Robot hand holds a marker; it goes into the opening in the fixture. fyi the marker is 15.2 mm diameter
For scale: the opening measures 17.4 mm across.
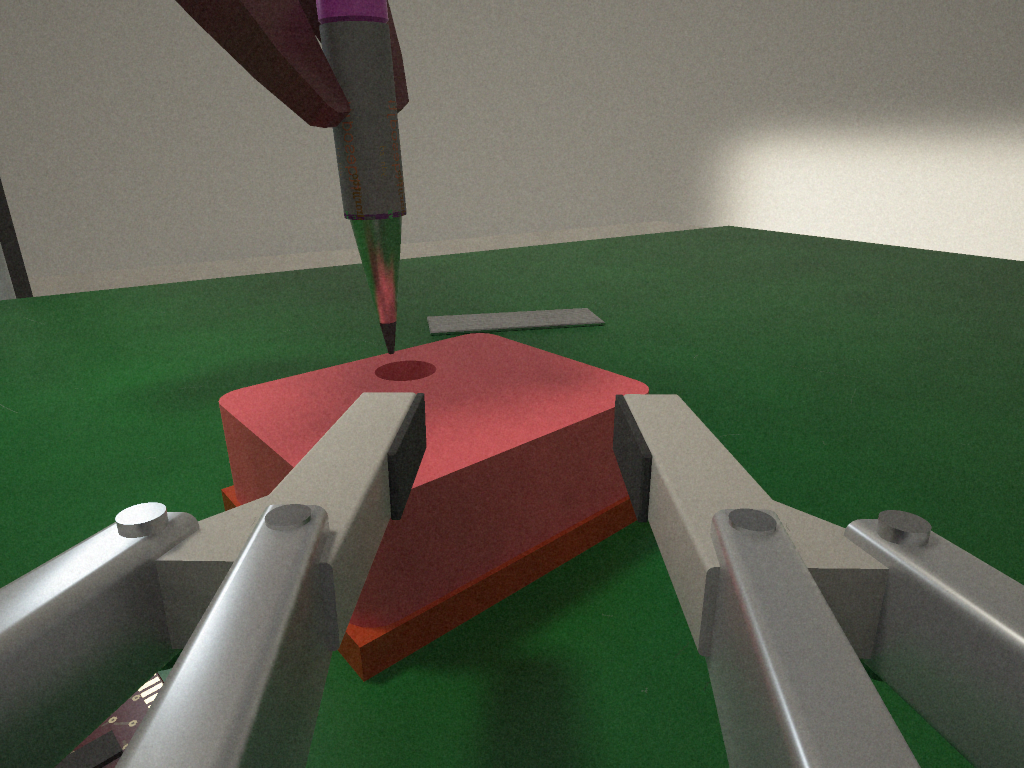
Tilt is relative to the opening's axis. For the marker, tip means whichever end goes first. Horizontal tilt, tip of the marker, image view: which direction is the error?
Right

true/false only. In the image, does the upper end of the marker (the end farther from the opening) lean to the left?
true

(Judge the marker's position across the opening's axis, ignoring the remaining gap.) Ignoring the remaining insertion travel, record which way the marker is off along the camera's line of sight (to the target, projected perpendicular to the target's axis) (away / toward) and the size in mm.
Toward, 6.4 mm

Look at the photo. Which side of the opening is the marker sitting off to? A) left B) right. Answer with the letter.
A

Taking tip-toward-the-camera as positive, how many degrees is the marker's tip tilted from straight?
-1.9 degrees

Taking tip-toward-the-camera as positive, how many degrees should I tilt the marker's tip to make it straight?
1.9 degrees

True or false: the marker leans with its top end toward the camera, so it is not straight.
True
